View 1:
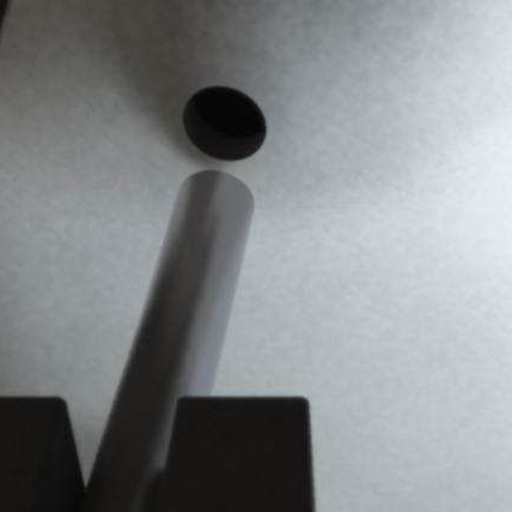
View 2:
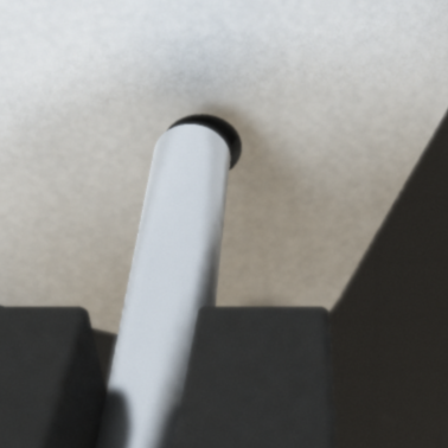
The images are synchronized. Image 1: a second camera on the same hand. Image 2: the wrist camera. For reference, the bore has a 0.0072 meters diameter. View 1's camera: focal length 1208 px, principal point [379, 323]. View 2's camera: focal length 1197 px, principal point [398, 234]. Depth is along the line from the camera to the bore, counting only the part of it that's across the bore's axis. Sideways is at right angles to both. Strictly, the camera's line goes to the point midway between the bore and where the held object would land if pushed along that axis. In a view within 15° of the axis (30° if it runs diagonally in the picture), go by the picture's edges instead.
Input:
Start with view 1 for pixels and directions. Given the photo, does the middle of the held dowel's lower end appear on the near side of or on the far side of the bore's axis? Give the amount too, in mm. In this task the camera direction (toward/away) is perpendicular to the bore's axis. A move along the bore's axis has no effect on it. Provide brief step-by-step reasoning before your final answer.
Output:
View 1: tip at [217, 198], bore at [224, 124]
View 2: tip at [192, 153], bore at [202, 147]
Let g be the gap along the axis, d the offset away from view 1's camera, and s the offset to the right in view 1
s ≈ 1.8 mm
In view 1 it looks 5.8 mm out along the axis: 0.54 g + 0.84 d - 0.01 s = 5.8
In view 2 it looks 0.5 mm out along the axis: 0.57 g - 0.79 d - 0.24 s = 0.5
Solving: g = 5.9 mm, d = 3.1 mm
Answer: far side, 3.1 mm
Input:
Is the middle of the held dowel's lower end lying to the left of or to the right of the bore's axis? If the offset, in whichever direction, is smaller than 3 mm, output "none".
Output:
none
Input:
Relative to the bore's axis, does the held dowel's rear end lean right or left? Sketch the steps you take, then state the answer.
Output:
Tip at [217, 198]
30 mm back along its center line: [142, 478]
If it were straight, that would be at [112, 459]
The difference has a component of 34.5 px right
At about 15.91 px/mm, that's 34.5 / 15.91 = 2.2 mm
Its rear end leans asin(2.2 / 30) = 4° that way, so its tip points left
Answer: right
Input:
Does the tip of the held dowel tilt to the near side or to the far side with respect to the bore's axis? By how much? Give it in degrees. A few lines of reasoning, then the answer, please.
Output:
Tip at [217, 198]
30 mm back along its center line: [142, 478]
If it were straight, that would be at [112, 459]
The difference has a component of 7.6 px to the far side
At about 10.45 px/mm, that's 7.6 / 10.45 = 0.7 mm
Its rear end leans asin(0.7 / 30) = 1° that way, so its tip points to the near side
Answer: near side, 1°
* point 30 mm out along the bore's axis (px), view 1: [125, 356]
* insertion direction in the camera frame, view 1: [0.12, -0.63, 0.77]
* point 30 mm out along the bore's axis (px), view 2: [198, 385]
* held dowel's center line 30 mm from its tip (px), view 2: [156, 398]
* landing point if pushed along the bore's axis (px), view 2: [193, 115]
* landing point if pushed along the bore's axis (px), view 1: [232, 160]
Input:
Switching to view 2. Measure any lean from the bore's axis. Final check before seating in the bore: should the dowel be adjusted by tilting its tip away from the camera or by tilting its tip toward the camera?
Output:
It should be adjusted by tilting its tip 3° toward the camera.
